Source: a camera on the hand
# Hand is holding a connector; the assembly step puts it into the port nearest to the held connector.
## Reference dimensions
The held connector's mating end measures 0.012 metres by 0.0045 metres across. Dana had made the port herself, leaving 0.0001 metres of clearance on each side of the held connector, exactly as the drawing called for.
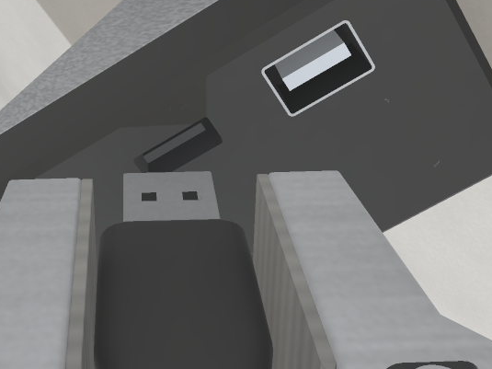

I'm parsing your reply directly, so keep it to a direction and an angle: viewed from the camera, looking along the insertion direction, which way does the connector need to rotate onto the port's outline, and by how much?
counterclockwise 32°
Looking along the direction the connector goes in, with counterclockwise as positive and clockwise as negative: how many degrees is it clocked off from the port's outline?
-32°
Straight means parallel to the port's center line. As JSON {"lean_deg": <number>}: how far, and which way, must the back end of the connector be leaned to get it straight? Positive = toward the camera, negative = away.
{"lean_deg": 3}
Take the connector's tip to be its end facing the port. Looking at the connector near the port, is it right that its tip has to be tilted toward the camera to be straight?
No
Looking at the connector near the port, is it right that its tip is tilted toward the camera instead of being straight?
Yes
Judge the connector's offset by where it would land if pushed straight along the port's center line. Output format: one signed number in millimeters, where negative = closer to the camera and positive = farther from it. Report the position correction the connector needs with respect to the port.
-3.2
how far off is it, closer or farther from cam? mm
farther, 3.2 mm
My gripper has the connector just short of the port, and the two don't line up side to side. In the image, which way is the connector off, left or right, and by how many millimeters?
Left, 2.1 mm
